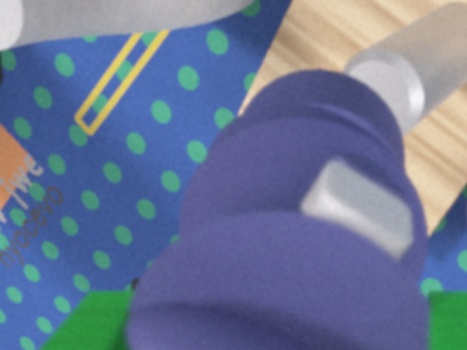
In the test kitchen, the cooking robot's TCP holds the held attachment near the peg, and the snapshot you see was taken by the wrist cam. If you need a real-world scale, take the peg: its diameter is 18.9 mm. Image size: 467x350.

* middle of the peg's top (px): x=376, y=98
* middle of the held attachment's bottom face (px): x=319, y=155
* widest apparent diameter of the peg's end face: 75 px
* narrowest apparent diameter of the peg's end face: 65 px
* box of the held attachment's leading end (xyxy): [234, 68, 404, 233]
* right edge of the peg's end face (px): x=410, y=101
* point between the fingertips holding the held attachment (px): x=287, y=339
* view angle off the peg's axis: 26 degrees
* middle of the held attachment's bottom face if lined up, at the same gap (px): x=310, y=145
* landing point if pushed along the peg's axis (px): x=384, y=107
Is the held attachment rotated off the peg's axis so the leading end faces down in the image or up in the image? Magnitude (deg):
1 degree up
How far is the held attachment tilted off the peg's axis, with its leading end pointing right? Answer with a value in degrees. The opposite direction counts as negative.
-21
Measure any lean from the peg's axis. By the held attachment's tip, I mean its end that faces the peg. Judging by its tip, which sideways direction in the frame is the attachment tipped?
Left
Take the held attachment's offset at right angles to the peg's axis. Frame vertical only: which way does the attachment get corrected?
Toward the top
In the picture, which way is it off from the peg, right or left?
right
